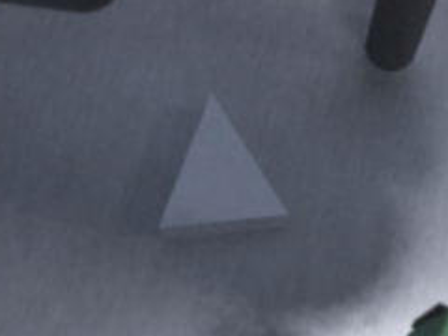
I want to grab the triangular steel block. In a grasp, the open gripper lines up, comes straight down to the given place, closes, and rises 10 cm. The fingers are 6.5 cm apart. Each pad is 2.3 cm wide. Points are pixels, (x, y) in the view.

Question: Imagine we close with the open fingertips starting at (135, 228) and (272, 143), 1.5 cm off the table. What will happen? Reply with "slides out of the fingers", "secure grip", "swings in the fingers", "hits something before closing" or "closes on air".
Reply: secure grip
